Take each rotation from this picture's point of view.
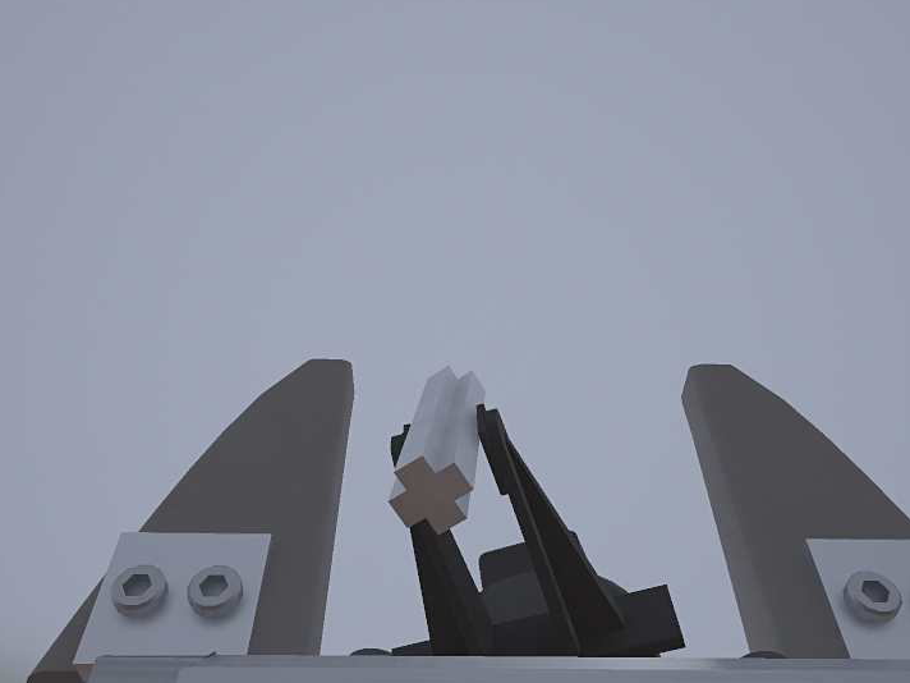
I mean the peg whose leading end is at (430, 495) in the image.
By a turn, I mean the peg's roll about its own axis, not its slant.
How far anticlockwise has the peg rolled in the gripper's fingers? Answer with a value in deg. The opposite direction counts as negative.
16
